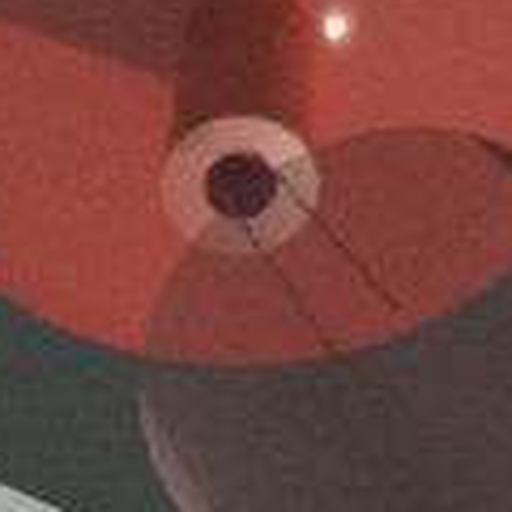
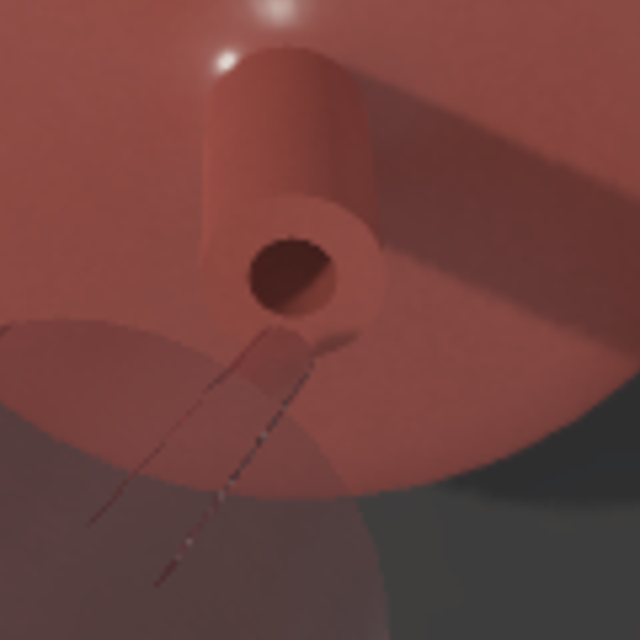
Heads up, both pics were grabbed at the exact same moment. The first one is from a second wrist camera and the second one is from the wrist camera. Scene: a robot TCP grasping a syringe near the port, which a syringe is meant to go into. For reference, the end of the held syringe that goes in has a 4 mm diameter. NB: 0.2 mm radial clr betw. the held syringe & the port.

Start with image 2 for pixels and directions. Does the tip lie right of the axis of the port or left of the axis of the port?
Left
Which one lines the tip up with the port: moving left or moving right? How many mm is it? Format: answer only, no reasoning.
Right, 1 mm
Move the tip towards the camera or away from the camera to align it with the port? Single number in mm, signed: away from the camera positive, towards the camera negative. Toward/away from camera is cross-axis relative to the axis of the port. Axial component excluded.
-3
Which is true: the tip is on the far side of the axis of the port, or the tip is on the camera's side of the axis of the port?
Far side
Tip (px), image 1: (239, 172)
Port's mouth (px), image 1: (239, 186)
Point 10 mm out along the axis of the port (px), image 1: (234, 262)
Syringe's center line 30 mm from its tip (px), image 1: (418, 397)
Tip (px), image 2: (281, 356)
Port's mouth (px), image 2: (292, 278)
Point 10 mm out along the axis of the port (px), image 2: (296, 362)
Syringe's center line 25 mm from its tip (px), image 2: (104, 579)
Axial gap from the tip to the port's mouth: 4 mm
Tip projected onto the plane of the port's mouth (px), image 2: (280, 324)
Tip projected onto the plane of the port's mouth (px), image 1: (241, 145)
